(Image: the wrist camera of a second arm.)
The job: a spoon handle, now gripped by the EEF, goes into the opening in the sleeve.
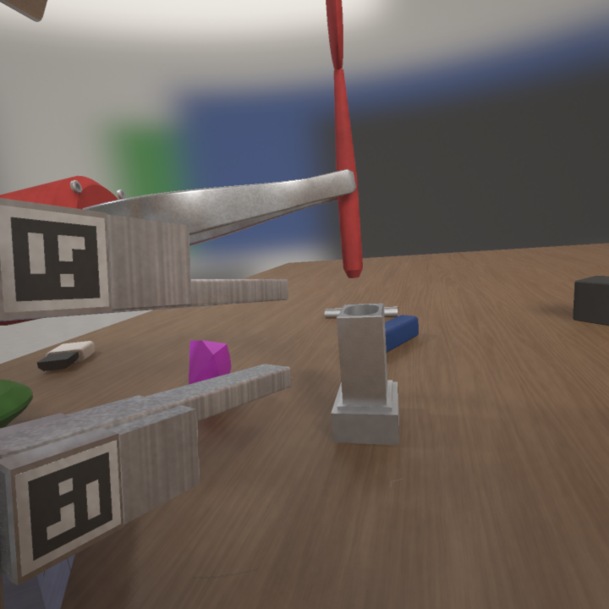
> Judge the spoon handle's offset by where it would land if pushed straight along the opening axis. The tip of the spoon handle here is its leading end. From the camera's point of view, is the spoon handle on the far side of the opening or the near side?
The far side

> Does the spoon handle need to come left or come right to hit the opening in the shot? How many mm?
Right, 2.4 mm

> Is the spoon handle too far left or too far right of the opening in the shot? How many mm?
Left, 2.4 mm

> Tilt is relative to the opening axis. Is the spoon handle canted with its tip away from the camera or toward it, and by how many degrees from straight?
Tip away from the camera, 3°
